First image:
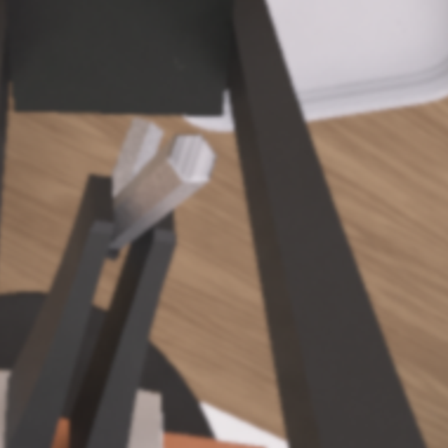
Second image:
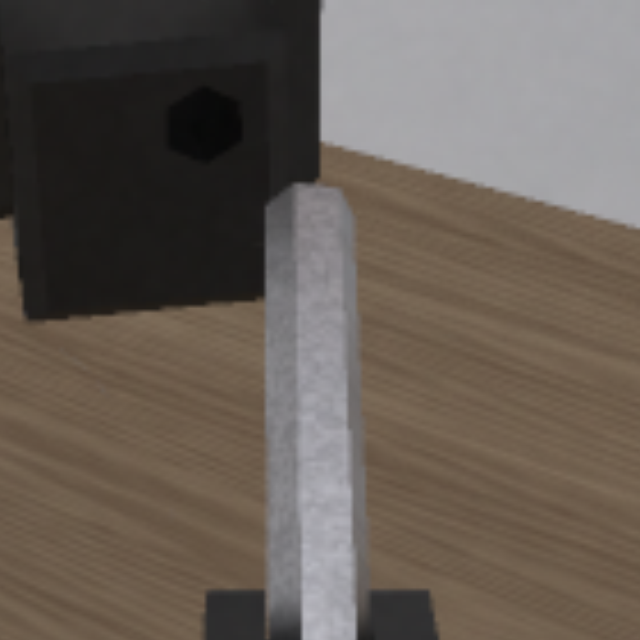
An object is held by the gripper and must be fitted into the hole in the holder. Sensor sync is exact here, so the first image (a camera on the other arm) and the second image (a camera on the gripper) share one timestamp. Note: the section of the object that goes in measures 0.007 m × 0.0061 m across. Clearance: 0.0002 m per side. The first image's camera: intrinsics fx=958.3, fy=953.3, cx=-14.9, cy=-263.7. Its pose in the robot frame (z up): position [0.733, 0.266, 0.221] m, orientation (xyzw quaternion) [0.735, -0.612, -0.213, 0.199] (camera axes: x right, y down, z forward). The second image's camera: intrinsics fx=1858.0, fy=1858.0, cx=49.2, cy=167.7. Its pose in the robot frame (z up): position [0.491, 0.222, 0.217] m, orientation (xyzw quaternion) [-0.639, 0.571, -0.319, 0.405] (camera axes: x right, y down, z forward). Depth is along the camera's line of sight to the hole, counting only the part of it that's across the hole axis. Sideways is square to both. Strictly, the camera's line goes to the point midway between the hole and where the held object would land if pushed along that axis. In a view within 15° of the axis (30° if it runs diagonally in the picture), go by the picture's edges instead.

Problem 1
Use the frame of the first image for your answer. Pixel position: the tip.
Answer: [192, 156]

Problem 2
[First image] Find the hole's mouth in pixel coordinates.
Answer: [151, 76]

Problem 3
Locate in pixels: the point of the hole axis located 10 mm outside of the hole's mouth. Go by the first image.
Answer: [149, 127]

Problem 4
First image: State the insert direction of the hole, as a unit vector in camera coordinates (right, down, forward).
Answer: [-0.06, -0.86, -0.51]

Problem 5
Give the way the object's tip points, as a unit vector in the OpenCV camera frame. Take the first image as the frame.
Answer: [0.08, -0.59, -0.80]

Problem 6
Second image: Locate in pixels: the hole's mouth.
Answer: [204, 125]

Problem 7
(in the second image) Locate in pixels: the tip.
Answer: [309, 206]

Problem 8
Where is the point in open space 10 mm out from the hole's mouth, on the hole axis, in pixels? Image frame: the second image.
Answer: [222, 173]

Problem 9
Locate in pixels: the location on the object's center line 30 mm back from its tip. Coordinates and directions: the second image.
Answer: [317, 537]

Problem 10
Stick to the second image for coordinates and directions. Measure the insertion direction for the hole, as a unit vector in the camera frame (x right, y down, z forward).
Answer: [-0.08, -0.42, 0.90]

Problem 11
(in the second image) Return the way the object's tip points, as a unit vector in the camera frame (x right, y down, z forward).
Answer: [0.07, -0.74, 0.67]

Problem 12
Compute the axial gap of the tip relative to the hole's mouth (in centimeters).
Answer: 1.63 cm

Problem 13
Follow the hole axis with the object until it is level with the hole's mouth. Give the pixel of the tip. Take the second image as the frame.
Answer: [271, 124]

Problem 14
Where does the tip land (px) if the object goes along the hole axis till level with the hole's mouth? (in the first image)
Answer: [198, 74]

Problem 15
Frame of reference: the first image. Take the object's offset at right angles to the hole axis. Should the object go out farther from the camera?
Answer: No

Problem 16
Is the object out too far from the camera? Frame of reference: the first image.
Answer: Yes

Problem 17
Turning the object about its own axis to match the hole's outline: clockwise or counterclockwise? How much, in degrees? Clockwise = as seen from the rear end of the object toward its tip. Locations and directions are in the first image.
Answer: Clockwise, 21°

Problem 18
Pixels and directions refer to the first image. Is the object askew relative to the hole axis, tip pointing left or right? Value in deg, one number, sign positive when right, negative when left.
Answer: 13

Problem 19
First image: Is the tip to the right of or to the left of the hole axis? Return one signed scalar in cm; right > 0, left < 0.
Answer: 0.58

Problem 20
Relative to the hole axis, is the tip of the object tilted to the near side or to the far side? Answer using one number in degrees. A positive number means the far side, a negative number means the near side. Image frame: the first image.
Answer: -21

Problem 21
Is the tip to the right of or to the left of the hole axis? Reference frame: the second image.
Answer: Right

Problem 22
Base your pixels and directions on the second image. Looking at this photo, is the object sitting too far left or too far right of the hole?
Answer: It's sitting too far right.
